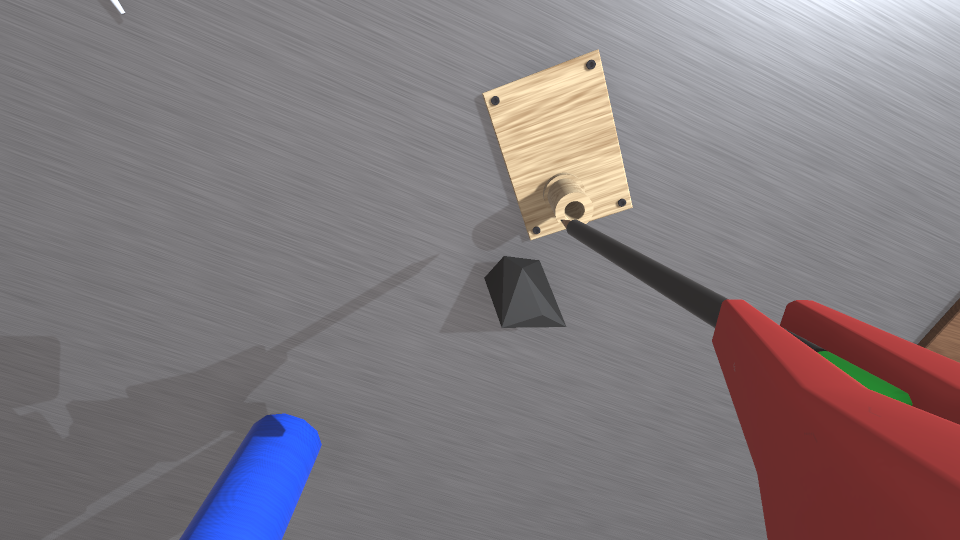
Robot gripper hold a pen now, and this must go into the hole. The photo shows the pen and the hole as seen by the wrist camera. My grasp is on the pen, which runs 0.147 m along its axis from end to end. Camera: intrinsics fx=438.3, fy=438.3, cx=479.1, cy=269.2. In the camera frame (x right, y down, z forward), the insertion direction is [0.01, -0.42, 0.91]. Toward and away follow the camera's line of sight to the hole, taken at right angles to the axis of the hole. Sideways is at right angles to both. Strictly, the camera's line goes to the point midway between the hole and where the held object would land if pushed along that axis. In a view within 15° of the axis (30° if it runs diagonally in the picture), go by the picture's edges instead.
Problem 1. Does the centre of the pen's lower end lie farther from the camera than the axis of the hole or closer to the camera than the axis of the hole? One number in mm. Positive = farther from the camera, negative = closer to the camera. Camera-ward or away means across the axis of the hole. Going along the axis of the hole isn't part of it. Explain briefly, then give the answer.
Leading end at (561, 220), hole at (574, 211)
Gap along the axis ≈ 18.2 mm
Pushed straight in, it lands at (555, 208)
Its miss has a component of 11.4 px closer to the camera
Scale that way ≈ 1.89 px/mm
Offset = 11.4 / 1.89 = 6.0 mm
=> -6.0
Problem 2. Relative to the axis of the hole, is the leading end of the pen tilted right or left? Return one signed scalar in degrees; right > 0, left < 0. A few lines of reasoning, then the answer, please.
Leading end at (561, 220)
50 mm back along its center line: (608, 247)
If it were straight, that would be at (583, 265)
The difference has a component of 30.5 px right
At about 2.91 px/mm, that's 30.5 / 2.91 = 10.5 mm
Its tail end leans asin(10.5 / 50) = 12° that way, so its leading end points left
=> -12
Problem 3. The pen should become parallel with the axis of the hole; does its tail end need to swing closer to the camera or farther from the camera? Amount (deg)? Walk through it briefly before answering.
Leading end at (561, 220)
50 mm back along its center line: (608, 247)
If it were straight, that would be at (583, 265)
The difference has a component of 2.3 px closer to the camera
At about 2.53 px/mm, that's 2.3 / 2.53 = 0.9 mm
Its tail end leans asin(0.9 / 50) = 1° that way, so its leading end points farther from the camera
=> Farther, 1°
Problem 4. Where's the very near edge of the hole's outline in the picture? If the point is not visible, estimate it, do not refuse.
(569, 202)
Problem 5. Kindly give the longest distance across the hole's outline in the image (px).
20 px
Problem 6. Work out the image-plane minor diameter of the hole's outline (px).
18 px
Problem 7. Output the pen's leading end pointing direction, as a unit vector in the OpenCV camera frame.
[-0.16, -0.30, 0.94]
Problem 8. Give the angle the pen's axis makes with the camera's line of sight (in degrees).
22°
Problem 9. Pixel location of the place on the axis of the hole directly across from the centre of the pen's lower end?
(581, 222)
